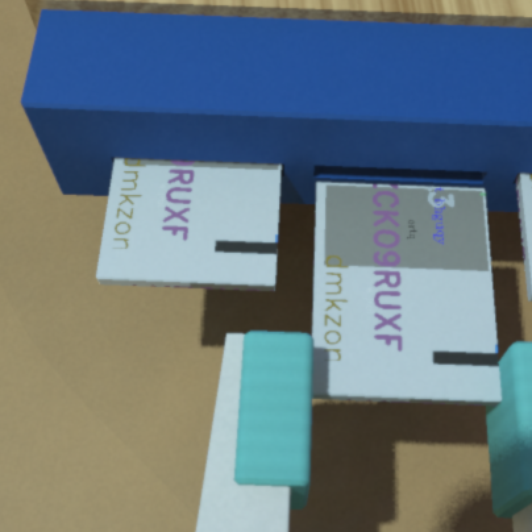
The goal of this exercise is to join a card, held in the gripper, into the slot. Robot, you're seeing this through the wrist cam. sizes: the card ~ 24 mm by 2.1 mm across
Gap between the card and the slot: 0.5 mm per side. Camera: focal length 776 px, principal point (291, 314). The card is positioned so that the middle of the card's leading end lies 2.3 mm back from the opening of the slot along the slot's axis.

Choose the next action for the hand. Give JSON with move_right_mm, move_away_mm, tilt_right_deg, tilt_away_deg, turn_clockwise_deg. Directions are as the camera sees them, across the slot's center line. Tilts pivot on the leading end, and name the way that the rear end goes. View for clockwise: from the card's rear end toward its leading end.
{"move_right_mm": 0.0, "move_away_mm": -0.2, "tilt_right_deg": 0, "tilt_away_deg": 0, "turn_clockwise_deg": 0}

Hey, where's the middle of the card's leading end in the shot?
(399, 188)

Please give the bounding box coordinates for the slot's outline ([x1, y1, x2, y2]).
[313, 165, 488, 183]

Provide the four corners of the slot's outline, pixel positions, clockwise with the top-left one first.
(314, 165), (488, 171), (482, 183), (313, 177)

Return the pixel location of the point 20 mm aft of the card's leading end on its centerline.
(403, 314)

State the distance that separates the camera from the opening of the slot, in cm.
11.6 cm

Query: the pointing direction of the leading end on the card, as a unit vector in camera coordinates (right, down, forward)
[0.04, -0.91, 0.42]

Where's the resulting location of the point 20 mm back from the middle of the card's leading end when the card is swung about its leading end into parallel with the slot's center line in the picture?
(403, 314)

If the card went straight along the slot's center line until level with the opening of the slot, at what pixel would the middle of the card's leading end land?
(399, 175)
